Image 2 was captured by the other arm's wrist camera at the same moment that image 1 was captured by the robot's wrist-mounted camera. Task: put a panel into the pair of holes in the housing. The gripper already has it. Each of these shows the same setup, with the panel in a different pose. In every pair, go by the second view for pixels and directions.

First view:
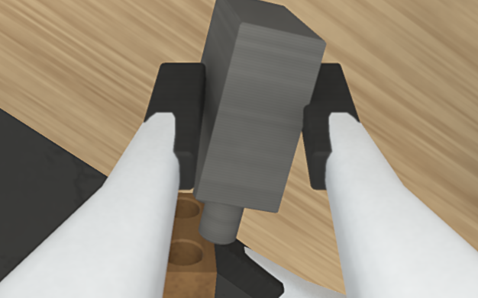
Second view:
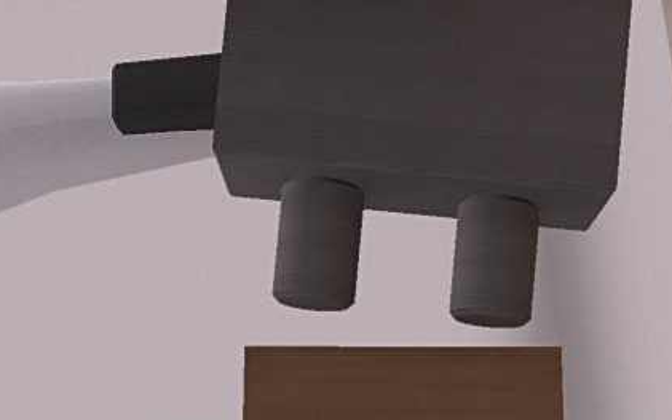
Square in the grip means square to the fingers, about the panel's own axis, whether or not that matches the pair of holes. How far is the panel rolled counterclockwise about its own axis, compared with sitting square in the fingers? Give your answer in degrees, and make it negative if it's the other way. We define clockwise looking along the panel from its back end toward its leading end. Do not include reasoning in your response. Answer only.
+8
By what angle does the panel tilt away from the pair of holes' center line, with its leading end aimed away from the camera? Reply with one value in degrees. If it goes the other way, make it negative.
+9
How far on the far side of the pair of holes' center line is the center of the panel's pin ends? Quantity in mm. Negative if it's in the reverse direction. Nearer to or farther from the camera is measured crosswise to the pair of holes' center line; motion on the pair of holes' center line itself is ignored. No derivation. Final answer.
-6.6
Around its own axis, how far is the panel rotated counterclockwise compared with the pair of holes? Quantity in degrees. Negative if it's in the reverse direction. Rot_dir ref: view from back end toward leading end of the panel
+2
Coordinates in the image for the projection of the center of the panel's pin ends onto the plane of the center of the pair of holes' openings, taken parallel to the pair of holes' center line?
(401, 347)
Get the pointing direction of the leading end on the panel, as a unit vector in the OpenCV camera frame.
[-0.09, 0.99, -0.06]

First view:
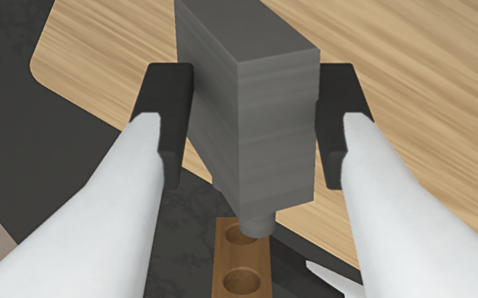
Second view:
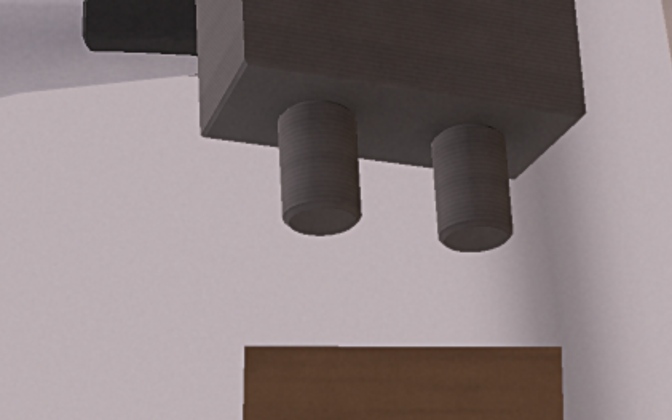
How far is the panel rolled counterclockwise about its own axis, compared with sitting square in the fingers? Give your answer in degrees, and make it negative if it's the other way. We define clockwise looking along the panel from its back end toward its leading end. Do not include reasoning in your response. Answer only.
+22
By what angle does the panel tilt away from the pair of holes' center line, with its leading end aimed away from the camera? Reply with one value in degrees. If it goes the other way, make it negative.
-1
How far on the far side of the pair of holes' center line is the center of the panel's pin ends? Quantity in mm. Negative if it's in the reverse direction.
-0.1
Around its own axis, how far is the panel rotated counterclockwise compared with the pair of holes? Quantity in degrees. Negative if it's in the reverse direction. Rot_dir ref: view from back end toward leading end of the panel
+22
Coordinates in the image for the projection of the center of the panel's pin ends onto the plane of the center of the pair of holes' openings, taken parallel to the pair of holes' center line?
(401, 366)
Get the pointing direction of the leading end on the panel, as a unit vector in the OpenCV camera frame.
[0.07, 0.97, -0.23]

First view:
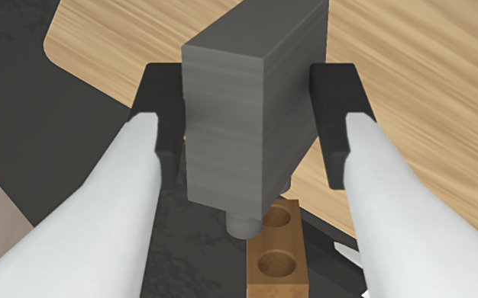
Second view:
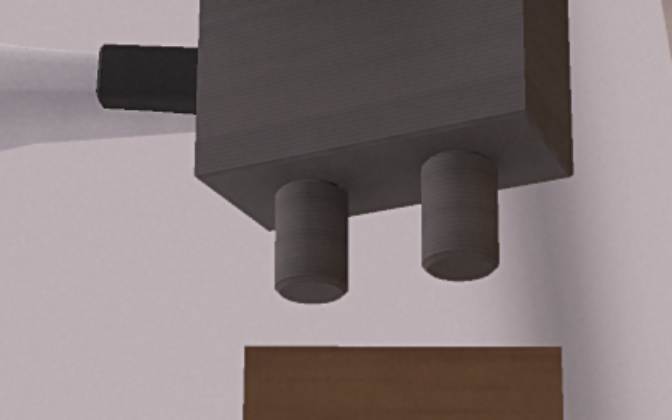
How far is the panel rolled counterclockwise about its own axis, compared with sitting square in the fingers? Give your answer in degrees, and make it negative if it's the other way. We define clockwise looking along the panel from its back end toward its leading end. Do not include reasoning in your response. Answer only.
-24
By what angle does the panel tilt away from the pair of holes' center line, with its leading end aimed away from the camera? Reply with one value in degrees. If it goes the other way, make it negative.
0
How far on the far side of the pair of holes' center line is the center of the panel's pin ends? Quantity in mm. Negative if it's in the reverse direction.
+3.9
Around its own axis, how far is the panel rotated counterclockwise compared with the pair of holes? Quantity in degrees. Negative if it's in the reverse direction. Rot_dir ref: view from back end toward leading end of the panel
-24
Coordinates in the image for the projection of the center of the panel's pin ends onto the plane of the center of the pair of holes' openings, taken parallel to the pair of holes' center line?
(384, 377)
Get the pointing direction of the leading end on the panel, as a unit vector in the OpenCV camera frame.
[0.01, 0.98, -0.22]

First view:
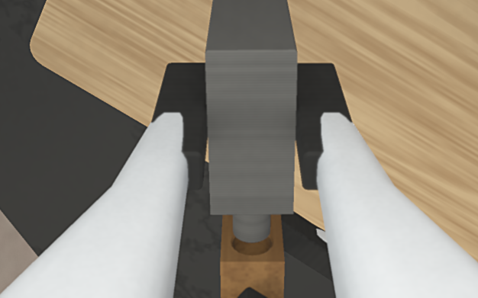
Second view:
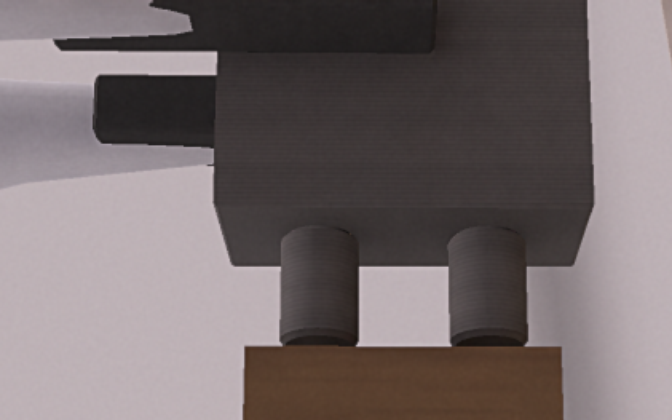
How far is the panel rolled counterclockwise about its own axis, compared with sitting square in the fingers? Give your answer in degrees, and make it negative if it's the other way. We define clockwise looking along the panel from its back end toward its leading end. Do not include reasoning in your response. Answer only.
0
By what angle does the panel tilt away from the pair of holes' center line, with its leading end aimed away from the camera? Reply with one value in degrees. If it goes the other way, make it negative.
-1
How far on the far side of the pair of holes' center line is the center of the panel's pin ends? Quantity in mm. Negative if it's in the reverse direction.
+0.1
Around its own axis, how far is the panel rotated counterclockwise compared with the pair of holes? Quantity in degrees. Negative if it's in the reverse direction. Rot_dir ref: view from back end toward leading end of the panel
0
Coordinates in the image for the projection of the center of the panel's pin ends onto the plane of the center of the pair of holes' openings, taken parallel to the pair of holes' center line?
(404, 367)
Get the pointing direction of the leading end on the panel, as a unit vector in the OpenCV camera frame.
[0.01, 0.97, -0.23]

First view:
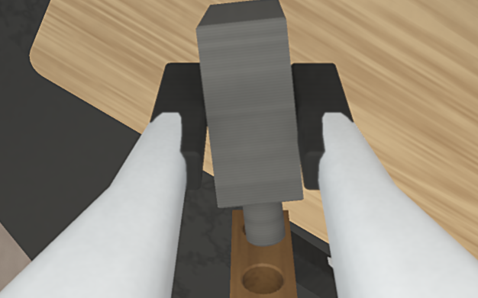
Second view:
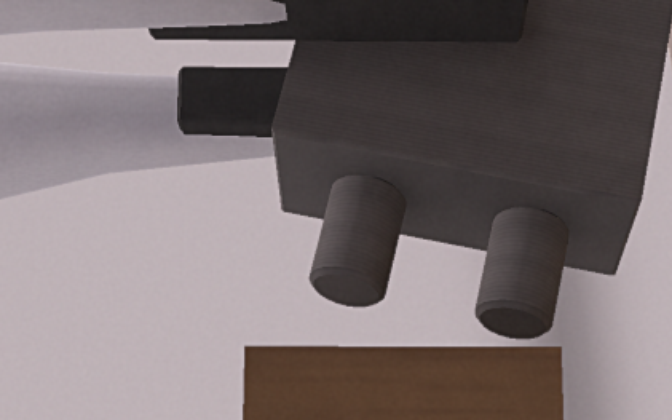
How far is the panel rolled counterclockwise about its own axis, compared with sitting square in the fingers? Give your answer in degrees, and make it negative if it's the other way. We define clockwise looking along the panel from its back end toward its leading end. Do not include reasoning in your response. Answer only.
-1
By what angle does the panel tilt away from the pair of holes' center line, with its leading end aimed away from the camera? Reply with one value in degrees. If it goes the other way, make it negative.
-7
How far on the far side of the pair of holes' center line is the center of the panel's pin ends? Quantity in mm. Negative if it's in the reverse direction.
-0.7
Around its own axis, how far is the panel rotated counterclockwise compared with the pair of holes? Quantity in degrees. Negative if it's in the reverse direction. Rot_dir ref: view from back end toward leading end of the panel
0
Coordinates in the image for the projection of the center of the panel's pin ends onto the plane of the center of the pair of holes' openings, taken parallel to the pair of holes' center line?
(429, 364)
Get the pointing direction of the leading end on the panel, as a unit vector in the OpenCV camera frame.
[-0.20, 0.93, -0.32]
